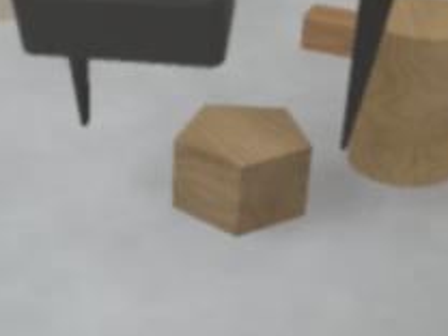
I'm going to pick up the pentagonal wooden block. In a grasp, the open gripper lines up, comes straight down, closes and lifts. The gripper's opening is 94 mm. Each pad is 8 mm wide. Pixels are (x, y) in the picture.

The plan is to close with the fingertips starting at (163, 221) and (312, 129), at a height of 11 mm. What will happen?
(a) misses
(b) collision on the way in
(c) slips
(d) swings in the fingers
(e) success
e
